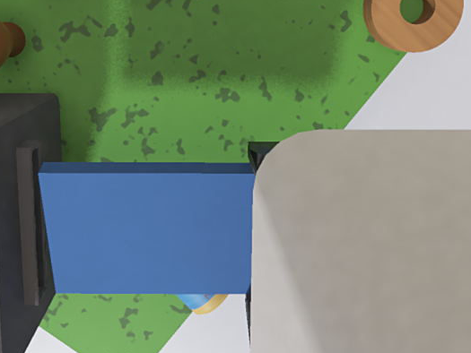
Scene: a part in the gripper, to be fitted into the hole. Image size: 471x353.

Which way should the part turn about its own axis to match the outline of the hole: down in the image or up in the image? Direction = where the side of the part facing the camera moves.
up
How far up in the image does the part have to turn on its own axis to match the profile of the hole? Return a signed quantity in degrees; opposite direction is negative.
18
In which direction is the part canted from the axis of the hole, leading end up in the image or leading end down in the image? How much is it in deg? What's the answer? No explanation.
0°
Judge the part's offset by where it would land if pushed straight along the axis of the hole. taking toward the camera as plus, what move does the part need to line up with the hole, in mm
-7 mm
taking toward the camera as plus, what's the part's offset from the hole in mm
+7 mm
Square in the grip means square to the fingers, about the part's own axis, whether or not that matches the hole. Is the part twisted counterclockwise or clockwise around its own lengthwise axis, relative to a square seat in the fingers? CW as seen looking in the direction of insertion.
counterclockwise
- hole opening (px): (39, 222)
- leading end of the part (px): (49, 230)
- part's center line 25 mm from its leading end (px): (130, 230)
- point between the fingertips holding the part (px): (261, 225)
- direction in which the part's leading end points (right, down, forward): [-1.00, 0.00, 0.01]
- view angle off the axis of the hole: 75°
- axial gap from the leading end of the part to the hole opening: 5 mm
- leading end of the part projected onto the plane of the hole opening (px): (33, 230)
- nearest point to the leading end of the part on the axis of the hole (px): (55, 222)
